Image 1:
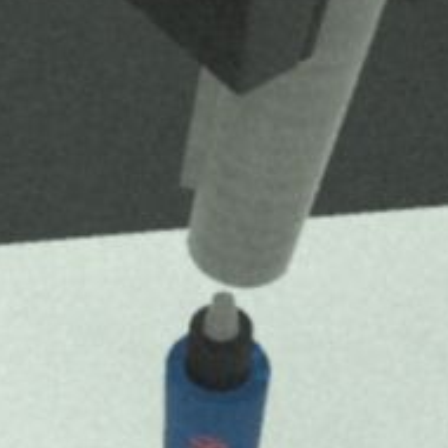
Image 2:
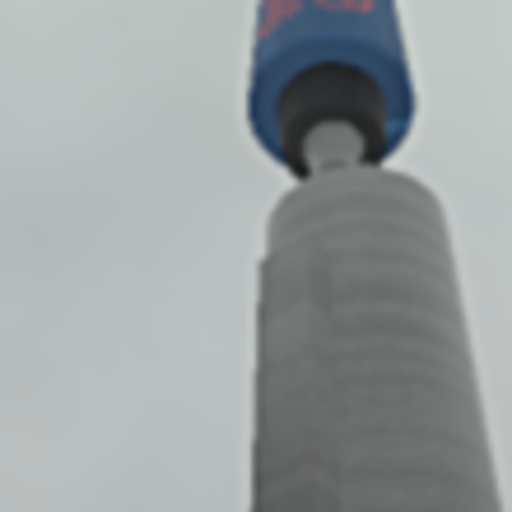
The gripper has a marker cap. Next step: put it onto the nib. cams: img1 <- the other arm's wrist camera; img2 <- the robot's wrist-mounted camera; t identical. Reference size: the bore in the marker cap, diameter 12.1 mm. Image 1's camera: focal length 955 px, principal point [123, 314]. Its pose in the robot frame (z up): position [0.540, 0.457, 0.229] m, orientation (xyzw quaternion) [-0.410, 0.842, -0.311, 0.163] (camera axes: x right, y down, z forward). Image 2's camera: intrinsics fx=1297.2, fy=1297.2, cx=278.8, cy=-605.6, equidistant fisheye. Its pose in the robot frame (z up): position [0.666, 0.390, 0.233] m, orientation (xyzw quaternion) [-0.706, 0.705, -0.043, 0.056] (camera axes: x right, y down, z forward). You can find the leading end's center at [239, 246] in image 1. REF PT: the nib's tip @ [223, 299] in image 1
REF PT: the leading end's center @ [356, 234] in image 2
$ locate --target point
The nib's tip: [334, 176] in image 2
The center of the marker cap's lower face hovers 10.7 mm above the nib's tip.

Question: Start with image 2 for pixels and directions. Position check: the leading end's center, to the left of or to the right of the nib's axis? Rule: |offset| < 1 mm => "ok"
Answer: Right
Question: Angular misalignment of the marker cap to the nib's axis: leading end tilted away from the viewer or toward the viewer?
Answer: Toward
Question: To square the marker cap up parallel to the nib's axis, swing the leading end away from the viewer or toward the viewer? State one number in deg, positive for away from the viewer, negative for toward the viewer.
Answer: +8
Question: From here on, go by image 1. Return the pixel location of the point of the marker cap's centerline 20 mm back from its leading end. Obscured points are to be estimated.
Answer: [266, 148]
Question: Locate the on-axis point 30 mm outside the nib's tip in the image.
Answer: [237, 144]
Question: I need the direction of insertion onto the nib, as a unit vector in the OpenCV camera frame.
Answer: [0.02, 0.66, 0.75]
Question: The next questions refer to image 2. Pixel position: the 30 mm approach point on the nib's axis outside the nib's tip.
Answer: [343, 349]
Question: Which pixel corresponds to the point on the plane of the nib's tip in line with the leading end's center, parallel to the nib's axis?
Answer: [352, 181]
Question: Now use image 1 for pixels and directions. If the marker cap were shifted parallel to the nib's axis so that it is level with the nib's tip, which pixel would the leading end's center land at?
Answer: [234, 296]
